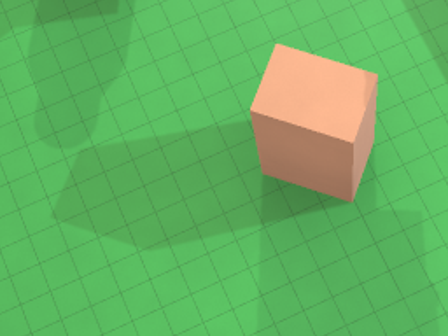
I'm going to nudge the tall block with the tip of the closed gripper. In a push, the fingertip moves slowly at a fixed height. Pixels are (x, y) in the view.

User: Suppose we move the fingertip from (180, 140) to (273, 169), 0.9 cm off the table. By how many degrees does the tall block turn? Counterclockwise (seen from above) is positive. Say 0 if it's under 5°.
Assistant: 17
